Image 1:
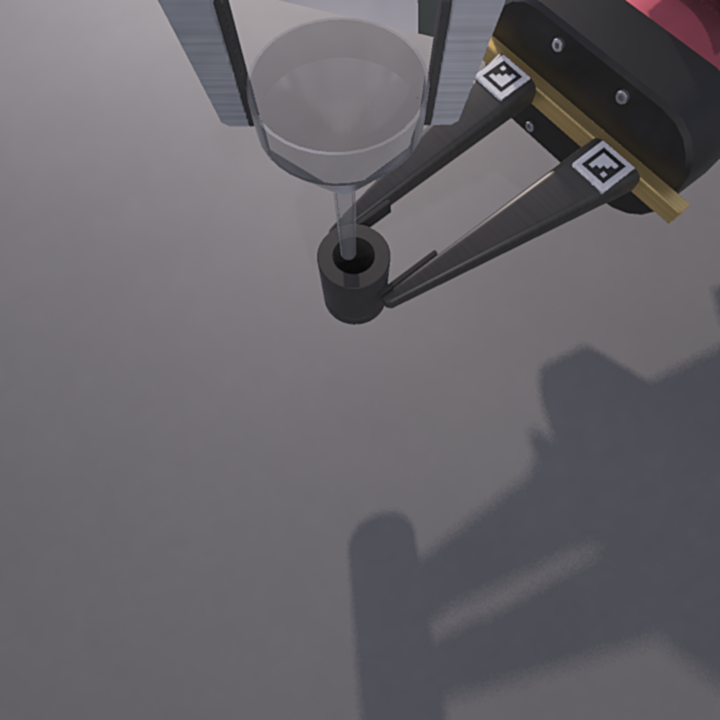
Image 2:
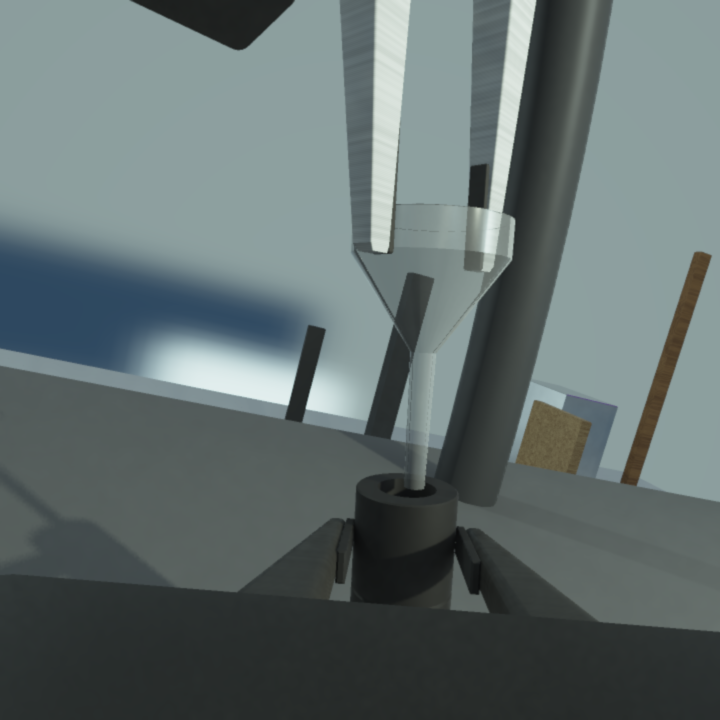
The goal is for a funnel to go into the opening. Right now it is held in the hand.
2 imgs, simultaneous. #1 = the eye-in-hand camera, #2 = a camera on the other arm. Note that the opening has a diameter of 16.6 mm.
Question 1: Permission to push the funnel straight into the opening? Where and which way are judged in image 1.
Yes. It's lined up and straight, so guide it straight in.
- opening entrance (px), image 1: (353, 255)
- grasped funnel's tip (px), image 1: (348, 253)
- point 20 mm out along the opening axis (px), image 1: (352, 224)
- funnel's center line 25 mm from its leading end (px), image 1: (345, 212)
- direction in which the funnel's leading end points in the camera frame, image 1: [0.01, 0.33, 0.95]
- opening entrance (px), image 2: (407, 487)
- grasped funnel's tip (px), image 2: (413, 486)
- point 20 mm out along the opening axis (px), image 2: (411, 417)
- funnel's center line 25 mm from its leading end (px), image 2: (420, 398)
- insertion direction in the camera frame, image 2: [-0.05, 0.99, 0.09]
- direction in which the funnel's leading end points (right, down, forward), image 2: [-0.06, 0.99, 0.09]
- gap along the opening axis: 0.2 mm
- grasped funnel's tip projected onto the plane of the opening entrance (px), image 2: (413, 487)
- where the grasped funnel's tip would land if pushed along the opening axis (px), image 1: (348, 253)
